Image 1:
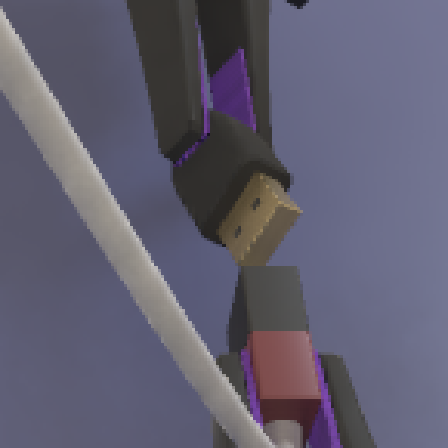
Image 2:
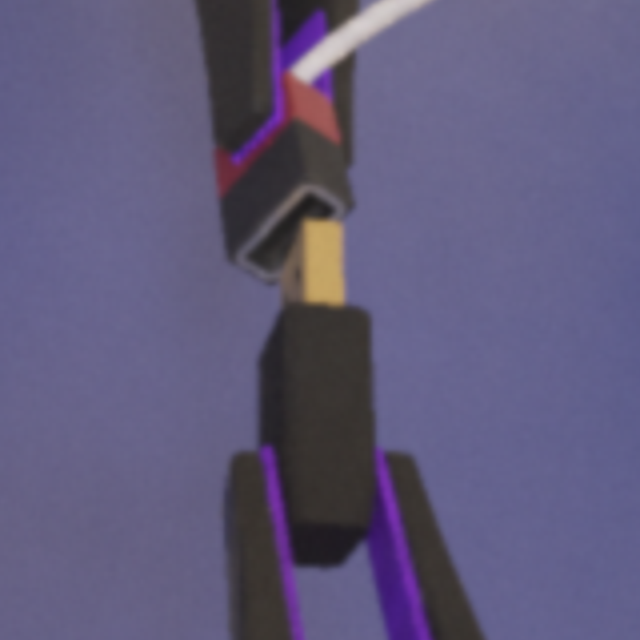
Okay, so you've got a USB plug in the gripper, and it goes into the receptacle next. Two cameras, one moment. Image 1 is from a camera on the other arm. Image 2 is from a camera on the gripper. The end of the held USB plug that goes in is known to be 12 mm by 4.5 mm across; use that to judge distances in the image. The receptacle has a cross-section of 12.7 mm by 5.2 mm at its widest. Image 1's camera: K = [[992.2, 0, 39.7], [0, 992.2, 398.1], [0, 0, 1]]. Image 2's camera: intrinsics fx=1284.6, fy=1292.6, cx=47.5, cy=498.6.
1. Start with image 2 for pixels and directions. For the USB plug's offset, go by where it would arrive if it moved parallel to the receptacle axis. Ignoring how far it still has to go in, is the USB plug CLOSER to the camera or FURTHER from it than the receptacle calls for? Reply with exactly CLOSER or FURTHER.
CLOSER
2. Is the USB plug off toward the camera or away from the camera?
toward the camera
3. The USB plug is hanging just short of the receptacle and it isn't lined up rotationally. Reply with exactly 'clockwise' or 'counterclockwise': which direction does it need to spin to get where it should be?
clockwise
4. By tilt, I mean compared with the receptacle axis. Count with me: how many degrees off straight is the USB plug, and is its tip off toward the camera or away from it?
18 degrees, toward the camera.
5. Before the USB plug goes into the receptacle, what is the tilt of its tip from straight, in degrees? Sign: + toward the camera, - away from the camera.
+18°
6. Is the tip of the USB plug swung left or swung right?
It's swung right.
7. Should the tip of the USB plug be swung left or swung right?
It should be swung left.
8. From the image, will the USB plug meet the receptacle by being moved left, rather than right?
Yes
